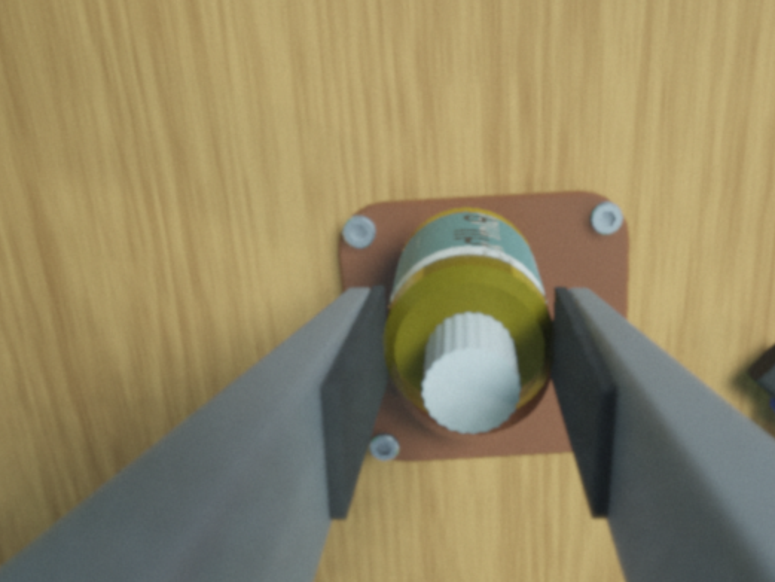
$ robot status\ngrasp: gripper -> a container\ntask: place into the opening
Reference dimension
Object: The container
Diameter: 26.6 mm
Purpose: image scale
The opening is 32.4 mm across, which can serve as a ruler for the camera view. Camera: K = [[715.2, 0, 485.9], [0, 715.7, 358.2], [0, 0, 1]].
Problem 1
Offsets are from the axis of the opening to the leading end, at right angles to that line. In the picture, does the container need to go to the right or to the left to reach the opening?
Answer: It needs to go to the right.
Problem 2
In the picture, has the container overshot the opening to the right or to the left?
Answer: It has overshot to the left.
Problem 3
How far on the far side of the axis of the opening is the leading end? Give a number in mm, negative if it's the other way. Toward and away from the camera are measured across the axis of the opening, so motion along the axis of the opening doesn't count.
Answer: -21
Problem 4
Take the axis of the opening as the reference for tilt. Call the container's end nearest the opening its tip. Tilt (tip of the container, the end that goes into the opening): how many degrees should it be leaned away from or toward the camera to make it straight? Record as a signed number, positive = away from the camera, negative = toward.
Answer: 5°
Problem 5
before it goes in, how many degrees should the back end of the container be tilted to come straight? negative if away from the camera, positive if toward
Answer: +5°
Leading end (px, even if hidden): (466, 271)
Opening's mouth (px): (476, 366)
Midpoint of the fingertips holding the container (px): (469, 333)
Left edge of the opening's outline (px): (400, 368)
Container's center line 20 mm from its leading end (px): (468, 310)
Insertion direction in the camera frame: [-0.03, -0.37, 0.93]
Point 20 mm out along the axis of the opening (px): (478, 407)
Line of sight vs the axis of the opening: 22°
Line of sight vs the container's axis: 19°
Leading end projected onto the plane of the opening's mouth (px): (466, 268)
